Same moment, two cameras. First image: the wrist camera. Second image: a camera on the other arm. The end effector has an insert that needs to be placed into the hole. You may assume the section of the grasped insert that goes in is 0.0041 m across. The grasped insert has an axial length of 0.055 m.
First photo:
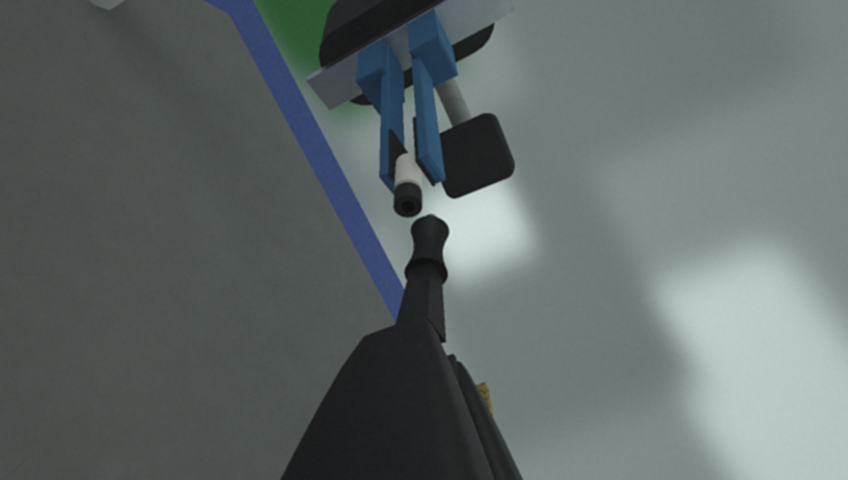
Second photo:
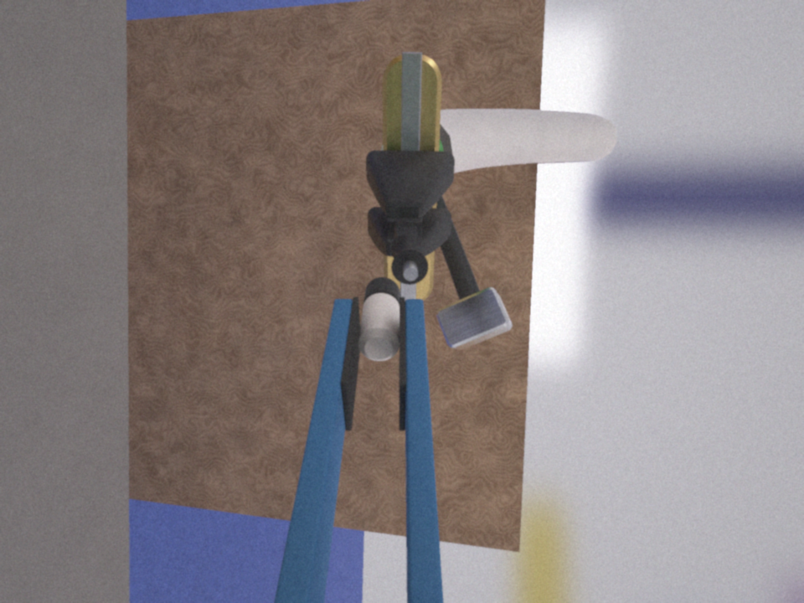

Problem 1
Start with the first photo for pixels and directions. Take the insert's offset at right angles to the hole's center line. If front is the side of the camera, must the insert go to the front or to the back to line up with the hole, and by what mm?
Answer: To the back, 3.1 mm.

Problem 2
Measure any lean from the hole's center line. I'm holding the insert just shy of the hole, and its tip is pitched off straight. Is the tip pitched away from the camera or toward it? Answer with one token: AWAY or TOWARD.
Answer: AWAY

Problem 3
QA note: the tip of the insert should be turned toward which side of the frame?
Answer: Left

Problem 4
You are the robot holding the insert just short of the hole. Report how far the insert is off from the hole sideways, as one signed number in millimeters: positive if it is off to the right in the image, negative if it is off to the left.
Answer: +6.8 mm

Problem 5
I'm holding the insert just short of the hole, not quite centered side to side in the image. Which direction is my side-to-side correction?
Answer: Leftward.
